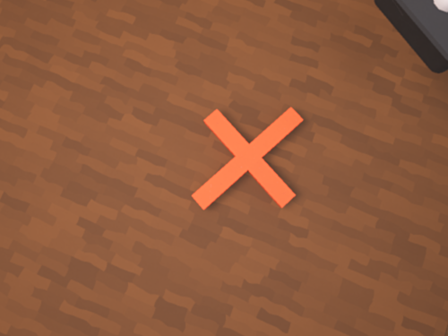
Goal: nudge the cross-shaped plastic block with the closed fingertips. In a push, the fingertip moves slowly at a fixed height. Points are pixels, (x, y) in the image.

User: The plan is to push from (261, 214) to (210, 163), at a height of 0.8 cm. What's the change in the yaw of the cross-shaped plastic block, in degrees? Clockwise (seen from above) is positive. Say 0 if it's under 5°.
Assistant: 32
